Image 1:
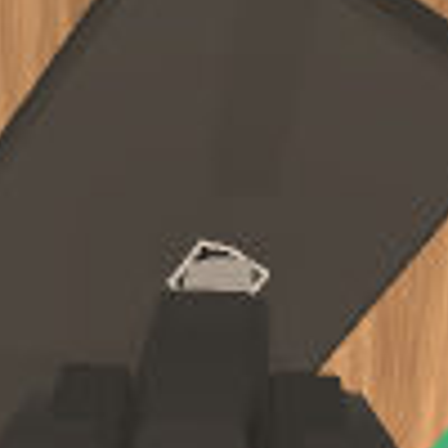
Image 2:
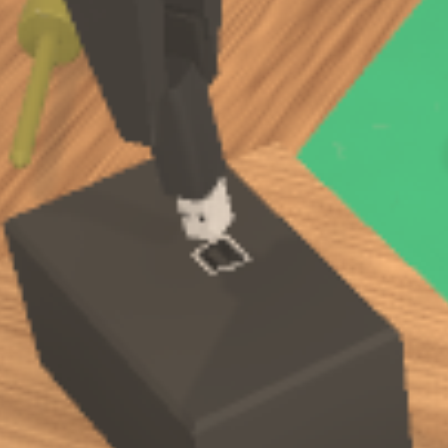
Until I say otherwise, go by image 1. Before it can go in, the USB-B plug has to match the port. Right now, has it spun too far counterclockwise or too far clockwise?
counterclockwise

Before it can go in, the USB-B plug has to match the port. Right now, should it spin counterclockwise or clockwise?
clockwise

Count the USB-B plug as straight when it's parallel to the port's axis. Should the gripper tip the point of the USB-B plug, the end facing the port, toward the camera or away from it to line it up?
Toward the camera

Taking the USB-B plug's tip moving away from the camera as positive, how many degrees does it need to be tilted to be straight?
-2°

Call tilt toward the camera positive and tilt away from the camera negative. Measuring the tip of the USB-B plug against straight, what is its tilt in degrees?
-2°

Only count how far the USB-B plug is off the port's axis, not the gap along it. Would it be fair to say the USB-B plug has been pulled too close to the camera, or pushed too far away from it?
pulled

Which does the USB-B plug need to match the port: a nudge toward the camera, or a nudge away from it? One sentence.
It needs a nudge away from the camera.

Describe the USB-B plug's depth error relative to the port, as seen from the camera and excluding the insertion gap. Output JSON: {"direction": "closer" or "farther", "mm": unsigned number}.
{"direction": "closer", "mm": 2.1}

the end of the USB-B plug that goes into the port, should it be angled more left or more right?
left
